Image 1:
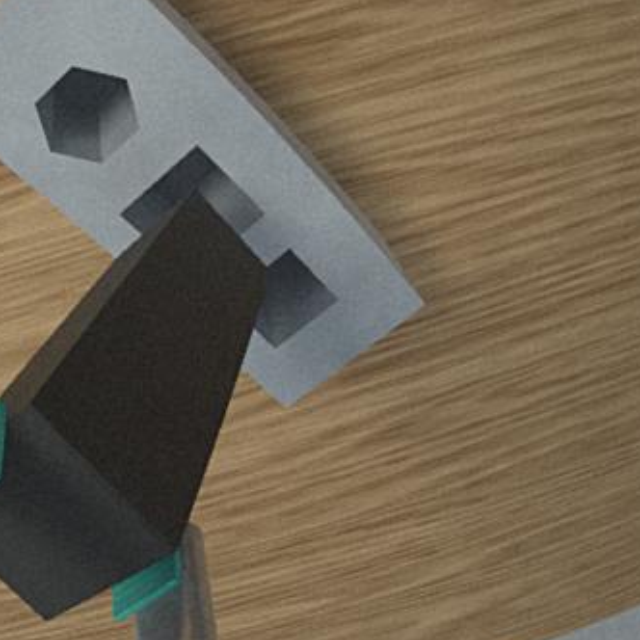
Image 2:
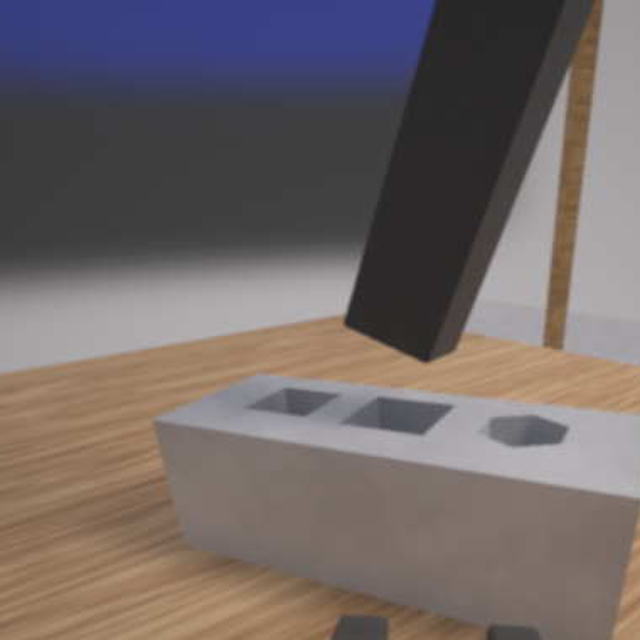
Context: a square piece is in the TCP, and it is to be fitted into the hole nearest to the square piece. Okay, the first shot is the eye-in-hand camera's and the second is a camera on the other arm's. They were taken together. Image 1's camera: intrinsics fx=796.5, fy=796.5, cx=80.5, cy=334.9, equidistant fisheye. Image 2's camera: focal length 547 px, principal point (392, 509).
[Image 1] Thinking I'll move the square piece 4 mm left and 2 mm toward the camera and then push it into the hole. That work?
No. That move goes the wrong way. Swing the square piece's tail end 16° right and 14° away from the camera, pivoting on its tip. Roll it 2° clockwise, as seen from its tail end. Shift the square piece 4 mm right and 2 mm toward the camera. Then push it straight in.
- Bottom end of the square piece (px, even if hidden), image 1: (193, 263)
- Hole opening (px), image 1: (193, 213)
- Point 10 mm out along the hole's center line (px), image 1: (197, 227)
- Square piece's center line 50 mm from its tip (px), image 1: (154, 330)
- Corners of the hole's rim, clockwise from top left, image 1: (119, 214), (197, 144), (265, 214), (189, 277)
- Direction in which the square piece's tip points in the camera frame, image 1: [0.33, -0.42, 0.85]
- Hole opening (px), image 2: (398, 414)
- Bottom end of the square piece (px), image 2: (401, 340)
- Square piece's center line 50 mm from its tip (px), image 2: (450, 198)
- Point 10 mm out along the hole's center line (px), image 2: (397, 389)
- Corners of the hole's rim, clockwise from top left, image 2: (337, 423), (378, 396), (456, 405), (423, 435)
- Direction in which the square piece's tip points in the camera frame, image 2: [-0.32, 0.81, 0.49]
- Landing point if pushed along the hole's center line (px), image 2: (403, 410)
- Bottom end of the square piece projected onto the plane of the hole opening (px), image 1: (183, 222)
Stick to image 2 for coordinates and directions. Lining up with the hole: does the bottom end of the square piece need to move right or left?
Left
